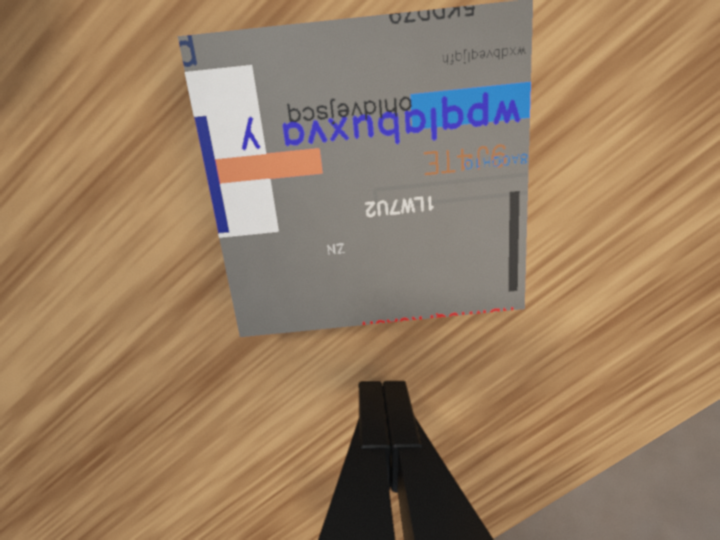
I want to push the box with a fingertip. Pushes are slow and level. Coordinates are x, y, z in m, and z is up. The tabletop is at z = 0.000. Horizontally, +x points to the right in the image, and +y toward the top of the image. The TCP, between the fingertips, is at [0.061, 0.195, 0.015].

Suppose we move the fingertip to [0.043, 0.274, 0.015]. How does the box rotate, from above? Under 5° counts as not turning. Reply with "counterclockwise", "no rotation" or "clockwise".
clockwise

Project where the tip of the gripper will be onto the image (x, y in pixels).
[330, 198]

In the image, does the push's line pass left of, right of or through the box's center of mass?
Left of it

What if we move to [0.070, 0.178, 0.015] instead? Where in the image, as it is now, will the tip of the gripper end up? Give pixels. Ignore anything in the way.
[402, 435]

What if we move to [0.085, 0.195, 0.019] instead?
[443, 406]

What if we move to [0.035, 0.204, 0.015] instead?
[315, 382]

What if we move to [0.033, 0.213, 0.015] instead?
[306, 361]
